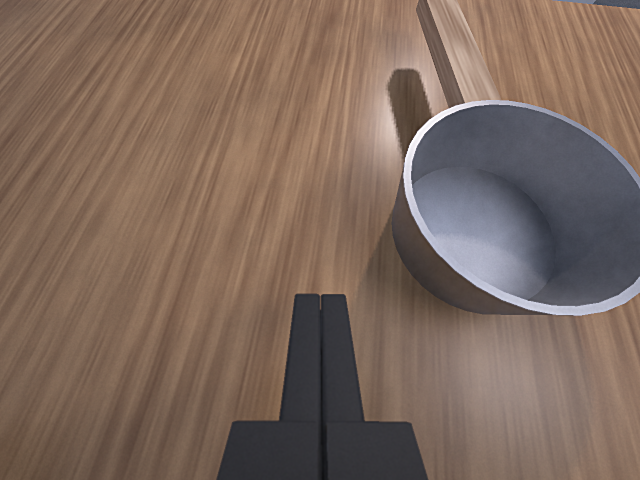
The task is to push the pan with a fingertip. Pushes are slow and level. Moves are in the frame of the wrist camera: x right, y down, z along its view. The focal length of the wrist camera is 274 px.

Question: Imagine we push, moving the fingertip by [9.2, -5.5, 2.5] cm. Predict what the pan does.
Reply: It slides along with almost no turn.

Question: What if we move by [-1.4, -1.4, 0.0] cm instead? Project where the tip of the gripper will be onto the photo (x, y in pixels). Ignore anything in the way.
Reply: [289, 271]

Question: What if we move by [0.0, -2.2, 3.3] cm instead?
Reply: [320, 250]
